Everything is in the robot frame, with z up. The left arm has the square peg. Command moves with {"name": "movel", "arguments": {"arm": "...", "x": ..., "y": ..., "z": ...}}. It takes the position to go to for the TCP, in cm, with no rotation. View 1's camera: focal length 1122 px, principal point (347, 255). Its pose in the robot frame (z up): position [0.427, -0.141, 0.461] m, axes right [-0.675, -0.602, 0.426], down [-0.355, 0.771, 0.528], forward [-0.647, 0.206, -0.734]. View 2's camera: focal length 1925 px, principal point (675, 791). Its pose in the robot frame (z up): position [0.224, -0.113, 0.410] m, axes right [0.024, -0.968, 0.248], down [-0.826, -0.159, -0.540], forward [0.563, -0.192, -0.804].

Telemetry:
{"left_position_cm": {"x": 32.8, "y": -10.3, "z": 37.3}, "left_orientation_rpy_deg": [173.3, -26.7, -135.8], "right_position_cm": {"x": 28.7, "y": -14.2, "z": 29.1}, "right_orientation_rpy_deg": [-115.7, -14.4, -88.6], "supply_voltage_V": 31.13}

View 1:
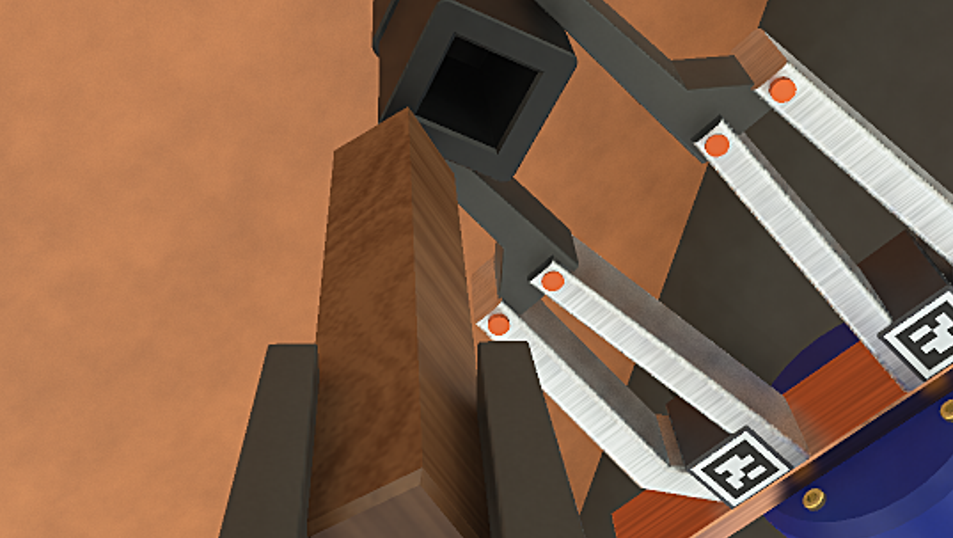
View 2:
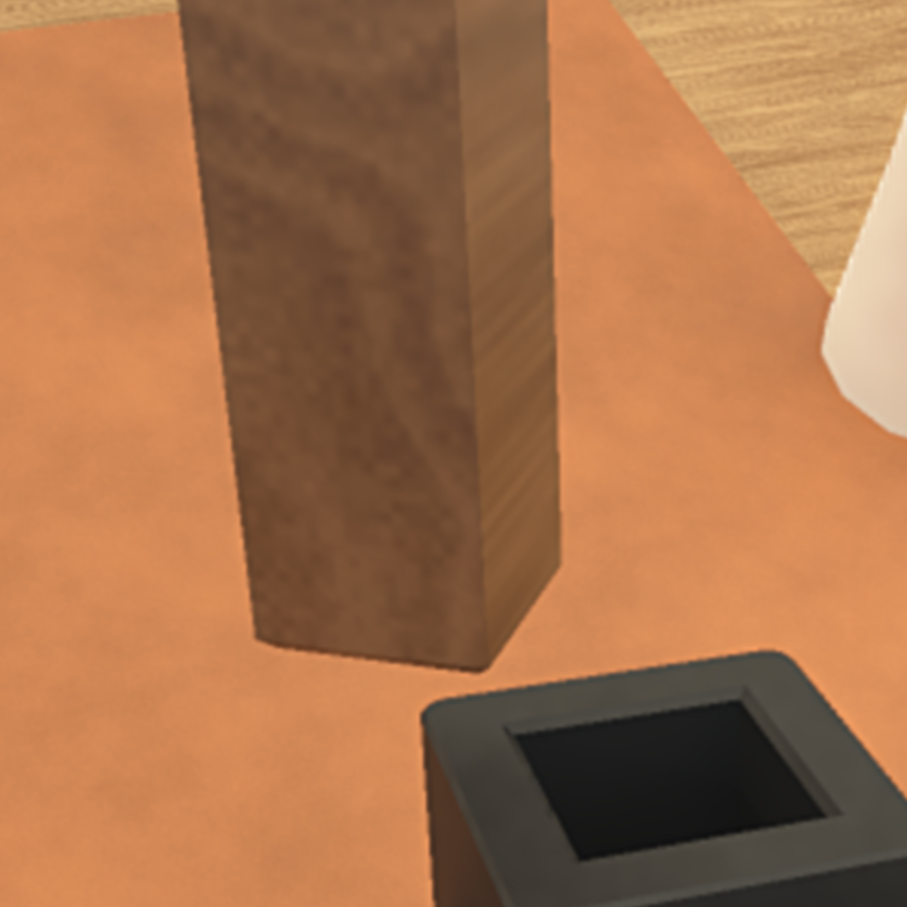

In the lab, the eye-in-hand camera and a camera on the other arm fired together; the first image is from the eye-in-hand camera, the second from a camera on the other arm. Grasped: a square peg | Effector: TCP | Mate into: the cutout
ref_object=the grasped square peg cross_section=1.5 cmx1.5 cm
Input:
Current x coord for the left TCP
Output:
32.8 cm
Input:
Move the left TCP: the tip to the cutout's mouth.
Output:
{"name": "movel", "arguments": {"arm": "left", "x": 32.1, "y": -12.0, "z": 37.1}}
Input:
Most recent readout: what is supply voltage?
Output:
31.13 V
